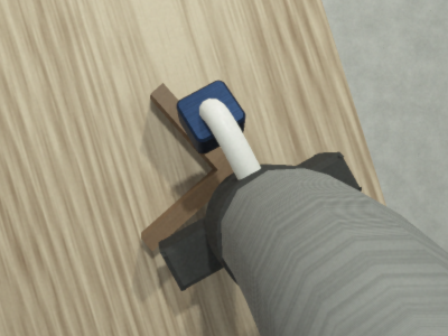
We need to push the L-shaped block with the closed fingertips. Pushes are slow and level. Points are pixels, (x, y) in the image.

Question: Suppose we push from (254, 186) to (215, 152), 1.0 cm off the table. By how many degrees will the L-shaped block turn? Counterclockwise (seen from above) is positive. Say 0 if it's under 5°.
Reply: 24
